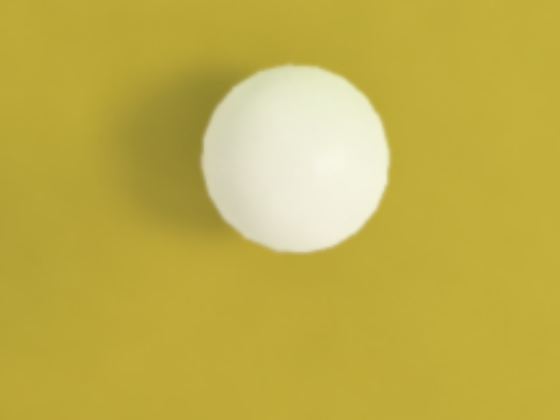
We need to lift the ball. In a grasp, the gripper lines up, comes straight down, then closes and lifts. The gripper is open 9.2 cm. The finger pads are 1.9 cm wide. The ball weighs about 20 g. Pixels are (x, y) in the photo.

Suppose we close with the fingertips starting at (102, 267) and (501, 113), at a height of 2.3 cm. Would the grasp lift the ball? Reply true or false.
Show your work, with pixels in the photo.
Way in: clear.
The fingers overlap it by 1.7 cm from their tips.
Width at the pads: 3.8 cm
Once gripped, the pads press on it about 10° from head-on.
Weight: about 20 g
Center of mass: (294, 157), 0.7 cm horizontally from the middle of where it's gripped
The pads can hold that.
Answer: true
